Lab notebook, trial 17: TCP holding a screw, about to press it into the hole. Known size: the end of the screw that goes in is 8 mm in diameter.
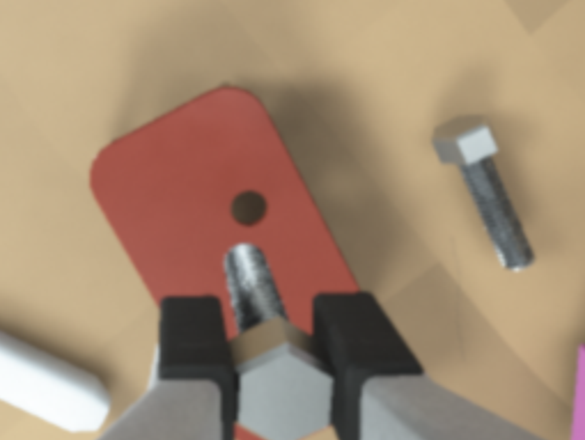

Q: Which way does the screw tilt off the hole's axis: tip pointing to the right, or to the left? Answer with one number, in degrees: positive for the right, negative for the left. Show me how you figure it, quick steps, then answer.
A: Tip at (245, 262)
30 mm back along its center line: (273, 359)
If it were straight, that would be at (273, 359)
The difference has a component of 0.1 px to the left
At about 7.47 px/mm, that's 0.1 / 7.47 = 0.0 mm
Its rear end leans asin(0.0 / 30) = 0° that way
=> 0

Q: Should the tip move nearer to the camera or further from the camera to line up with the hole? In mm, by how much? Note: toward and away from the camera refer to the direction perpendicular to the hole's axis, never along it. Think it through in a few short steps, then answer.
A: Tip at (245, 262), hole at (249, 208)
Gap along the axis ≈ 22.2 mm
Pushed straight in, it lands at (232, 219)
Its miss has a component of 4.8 px further from the camera
Scale that way ≈ 4.36 px/mm
Offset = 4.8 / 4.36 = 1.1 mm
=> 1.1 mm nearer
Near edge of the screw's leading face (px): (238, 243)
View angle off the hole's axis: 21°
